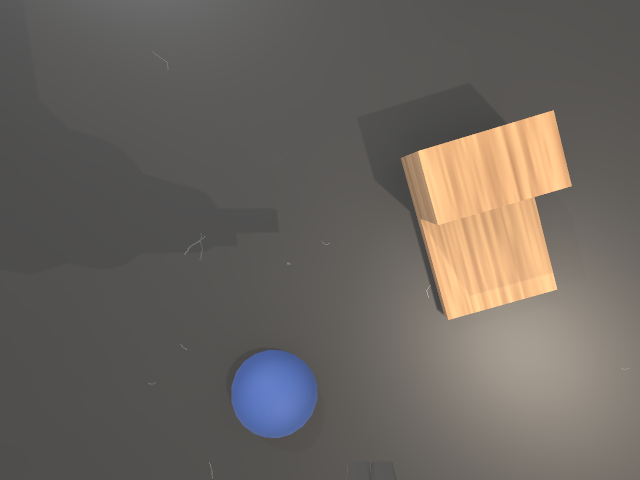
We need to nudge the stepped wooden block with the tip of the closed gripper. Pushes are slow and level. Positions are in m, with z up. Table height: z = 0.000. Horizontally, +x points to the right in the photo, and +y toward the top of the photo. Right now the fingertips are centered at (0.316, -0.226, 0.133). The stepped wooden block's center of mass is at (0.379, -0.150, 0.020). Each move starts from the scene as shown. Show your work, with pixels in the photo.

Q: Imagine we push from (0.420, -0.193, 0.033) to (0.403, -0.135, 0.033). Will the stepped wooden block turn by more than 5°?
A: Center of mass: (479, 191)
Path: (571, 283) to (541, 160)
Looking along the push, its line passes 0.027 m right of the center of mass.
Pushing on the right turns it counterclockwise.
Answer: Yes.

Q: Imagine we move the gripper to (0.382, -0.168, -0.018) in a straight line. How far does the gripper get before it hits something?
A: Path of the gripper's tip: (370, 471) to (462, 222)
Height above the table: 0.133 m to -0.018 m
After 0.143 m, a finger hits the stepped wooden block at (461, 252).
Answer: About 0.143 m

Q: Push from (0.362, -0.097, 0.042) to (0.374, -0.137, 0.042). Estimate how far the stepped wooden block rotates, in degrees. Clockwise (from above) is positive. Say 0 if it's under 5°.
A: Center of mass: (479, 191)
Path: (462, 71) to (485, 163)
Looking along the push, its line passes 0.001 m right of the center of mass.
That leaves almost no lever to turn it.
Answer: 0
